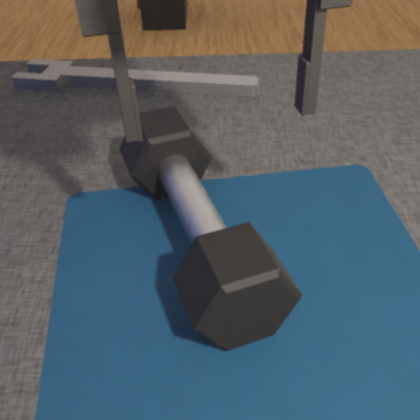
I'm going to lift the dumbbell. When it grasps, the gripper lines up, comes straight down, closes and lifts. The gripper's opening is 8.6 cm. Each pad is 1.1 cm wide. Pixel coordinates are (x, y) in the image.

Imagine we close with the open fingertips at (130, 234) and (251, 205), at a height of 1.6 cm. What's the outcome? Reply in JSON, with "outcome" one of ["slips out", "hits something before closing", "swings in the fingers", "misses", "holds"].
{"outcome": "holds"}
